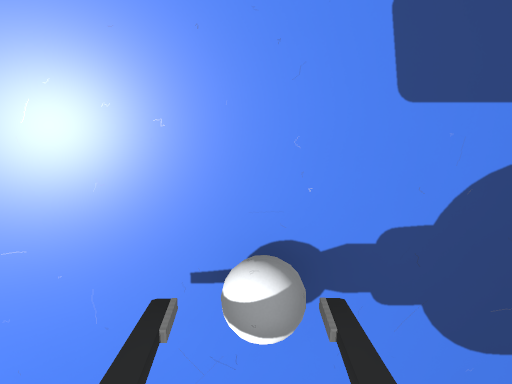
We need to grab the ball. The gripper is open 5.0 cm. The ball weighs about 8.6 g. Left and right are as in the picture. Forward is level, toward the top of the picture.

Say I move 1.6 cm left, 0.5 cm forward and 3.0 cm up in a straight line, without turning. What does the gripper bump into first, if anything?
Nothing
